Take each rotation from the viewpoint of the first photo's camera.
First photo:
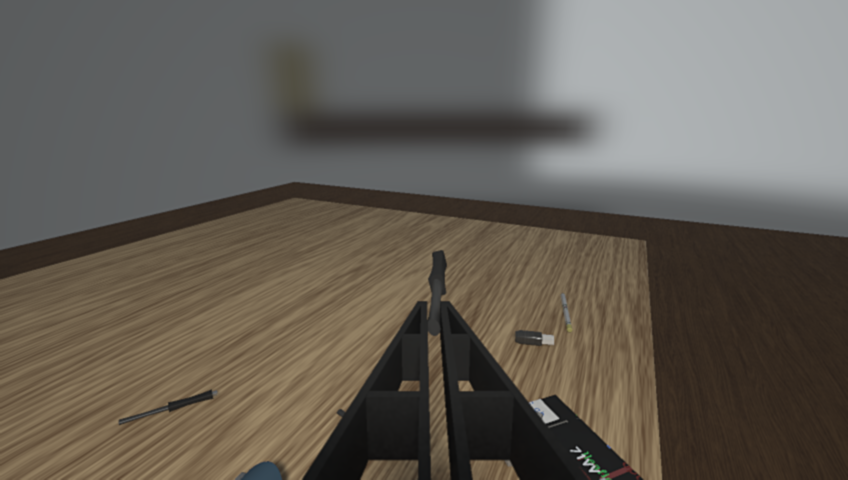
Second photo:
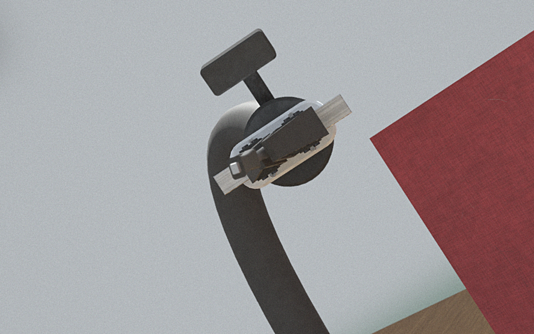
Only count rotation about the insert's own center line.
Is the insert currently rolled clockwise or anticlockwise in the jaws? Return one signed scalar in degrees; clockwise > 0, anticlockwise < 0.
-14

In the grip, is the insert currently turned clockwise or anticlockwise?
anticlockwise

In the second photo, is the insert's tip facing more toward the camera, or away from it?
toward
